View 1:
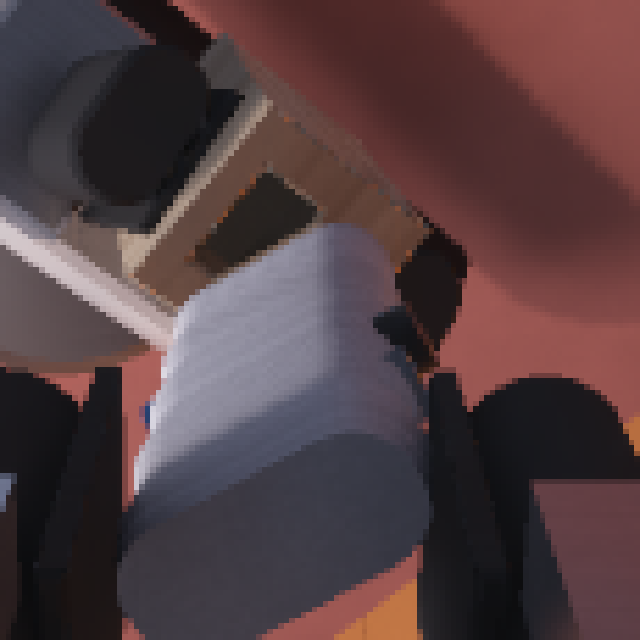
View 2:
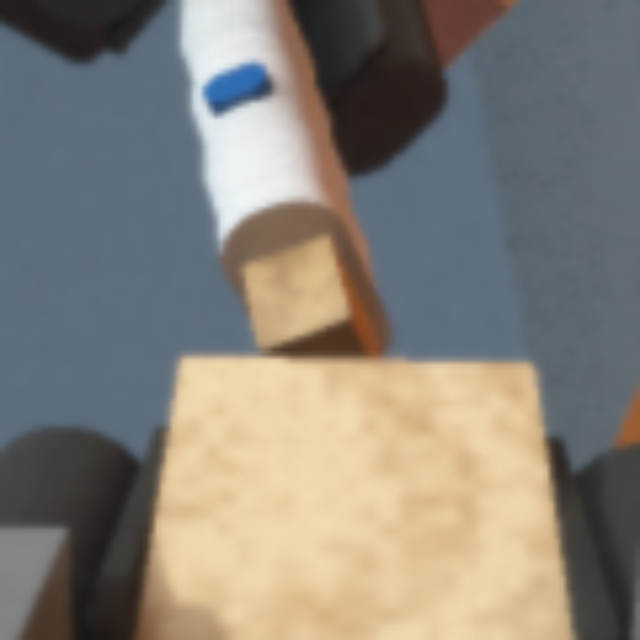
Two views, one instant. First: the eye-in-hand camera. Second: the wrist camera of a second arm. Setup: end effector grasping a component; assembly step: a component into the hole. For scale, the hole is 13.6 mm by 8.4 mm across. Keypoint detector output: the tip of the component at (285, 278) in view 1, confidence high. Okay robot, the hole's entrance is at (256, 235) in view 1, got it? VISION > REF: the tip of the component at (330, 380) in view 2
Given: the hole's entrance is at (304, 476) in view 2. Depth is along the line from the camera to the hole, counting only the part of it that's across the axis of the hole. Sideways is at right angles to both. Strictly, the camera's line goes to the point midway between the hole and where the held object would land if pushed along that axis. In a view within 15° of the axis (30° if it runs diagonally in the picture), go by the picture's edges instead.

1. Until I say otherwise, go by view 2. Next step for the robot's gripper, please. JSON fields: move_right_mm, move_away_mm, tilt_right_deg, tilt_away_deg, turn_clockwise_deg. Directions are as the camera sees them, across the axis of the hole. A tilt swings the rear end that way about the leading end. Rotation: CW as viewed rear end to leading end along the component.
{"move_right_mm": -1.8, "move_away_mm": -0.1, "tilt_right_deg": 11, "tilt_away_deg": 3, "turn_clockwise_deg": -20}
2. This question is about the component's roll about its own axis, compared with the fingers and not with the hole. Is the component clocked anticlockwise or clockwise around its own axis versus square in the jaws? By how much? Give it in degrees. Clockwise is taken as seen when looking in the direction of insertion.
31 deg anticlockwise
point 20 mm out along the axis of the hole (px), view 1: (286, 300)
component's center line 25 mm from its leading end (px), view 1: (282, 357)
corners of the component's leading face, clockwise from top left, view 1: (217, 276), (318, 221), (353, 280), (253, 334)
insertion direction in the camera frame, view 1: [-0.23, -0.32, 0.92]
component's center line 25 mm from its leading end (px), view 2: (285, 198)
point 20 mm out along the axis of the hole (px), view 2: (312, 312)
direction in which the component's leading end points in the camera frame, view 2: [0.22, 0.67, -0.71]
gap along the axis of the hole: 11 mm
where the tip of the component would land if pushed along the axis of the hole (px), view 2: (327, 477)
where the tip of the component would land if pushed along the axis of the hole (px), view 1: (268, 243)
